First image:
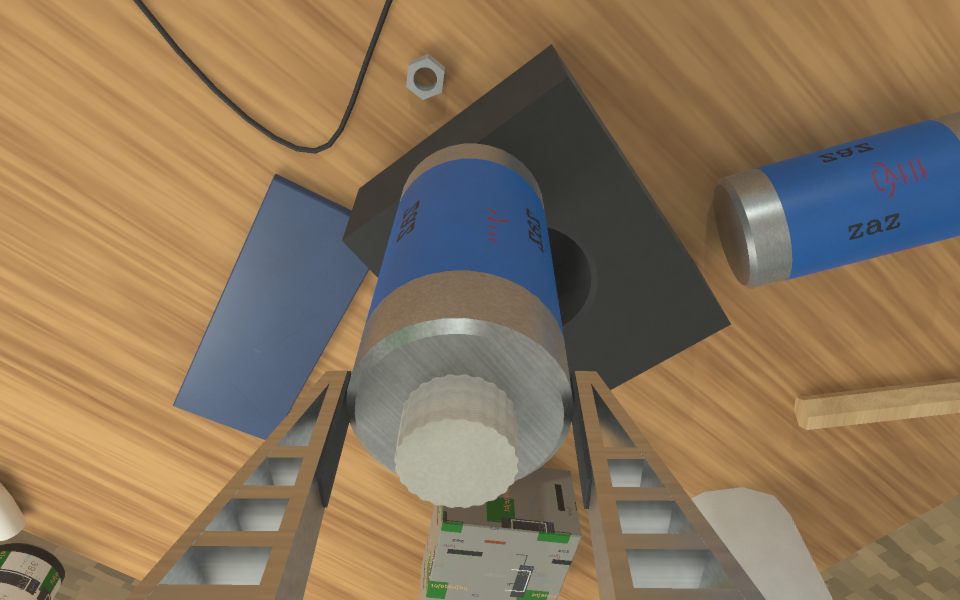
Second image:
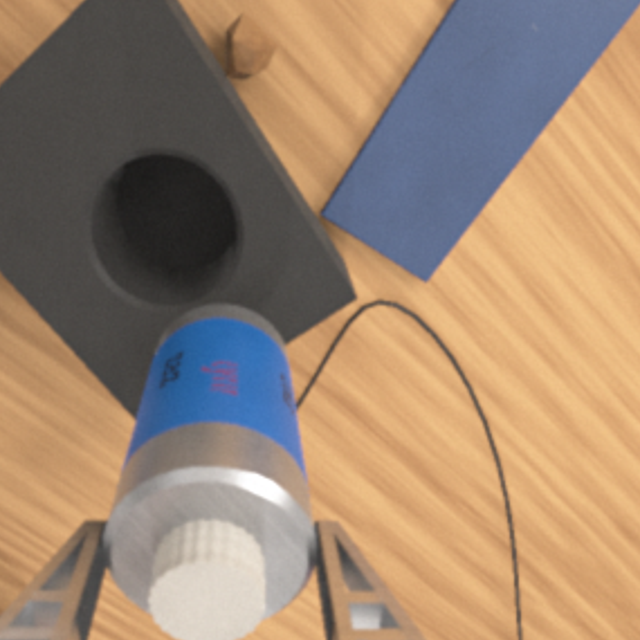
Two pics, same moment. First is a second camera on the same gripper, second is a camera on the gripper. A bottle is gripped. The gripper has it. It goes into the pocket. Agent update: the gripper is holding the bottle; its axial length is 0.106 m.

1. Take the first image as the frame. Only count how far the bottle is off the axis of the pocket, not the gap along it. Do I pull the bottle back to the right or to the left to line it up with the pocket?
right

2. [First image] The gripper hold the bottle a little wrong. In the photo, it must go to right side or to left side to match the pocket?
Right side

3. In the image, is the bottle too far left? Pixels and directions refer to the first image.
Yes

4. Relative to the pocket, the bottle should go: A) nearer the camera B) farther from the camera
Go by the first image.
B

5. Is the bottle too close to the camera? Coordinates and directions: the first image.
Yes.

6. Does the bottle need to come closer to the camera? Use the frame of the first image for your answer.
No.

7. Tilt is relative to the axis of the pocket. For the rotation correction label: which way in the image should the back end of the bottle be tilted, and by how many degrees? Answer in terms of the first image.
Right, 2°
